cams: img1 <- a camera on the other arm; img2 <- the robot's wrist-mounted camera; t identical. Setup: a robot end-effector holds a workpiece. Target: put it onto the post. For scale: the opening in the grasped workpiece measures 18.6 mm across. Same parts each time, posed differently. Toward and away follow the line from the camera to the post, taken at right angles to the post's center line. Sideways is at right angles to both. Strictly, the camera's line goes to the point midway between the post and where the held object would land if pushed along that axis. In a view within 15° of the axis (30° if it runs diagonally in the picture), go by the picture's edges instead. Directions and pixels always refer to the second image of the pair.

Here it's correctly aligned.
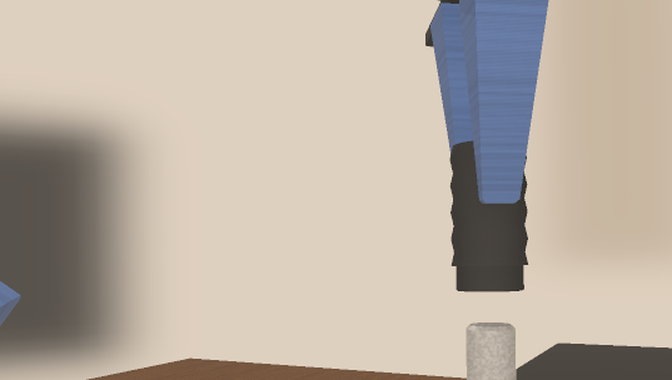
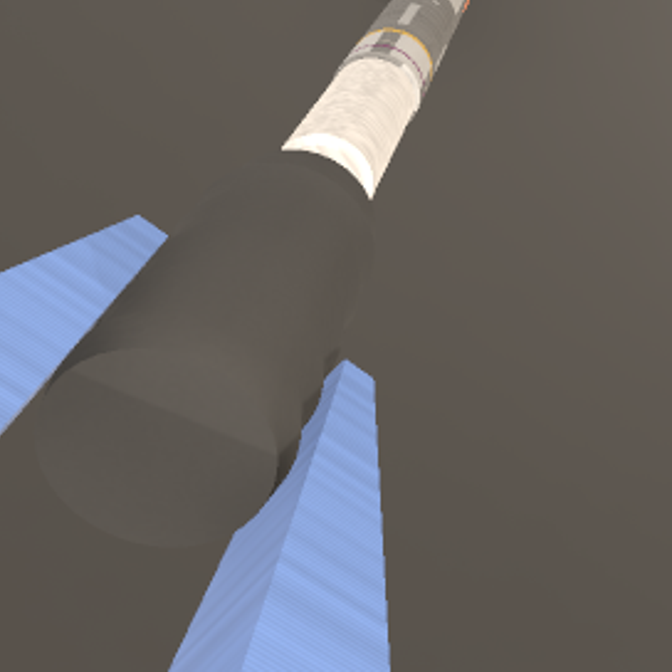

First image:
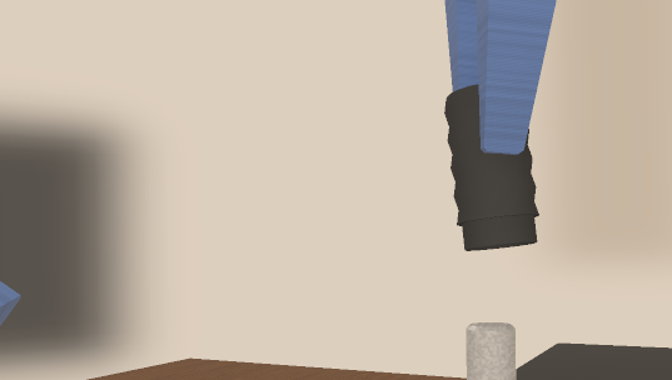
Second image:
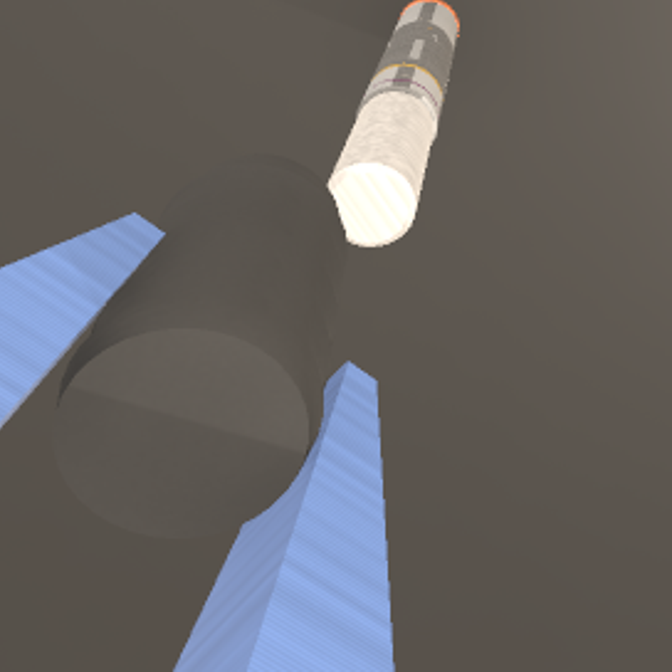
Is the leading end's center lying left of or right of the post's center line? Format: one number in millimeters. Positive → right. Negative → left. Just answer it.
-15.1
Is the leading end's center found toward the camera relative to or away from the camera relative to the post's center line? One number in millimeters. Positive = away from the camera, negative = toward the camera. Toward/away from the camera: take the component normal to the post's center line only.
-4.6
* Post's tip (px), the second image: (368, 208)
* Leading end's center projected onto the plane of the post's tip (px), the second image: (299, 157)
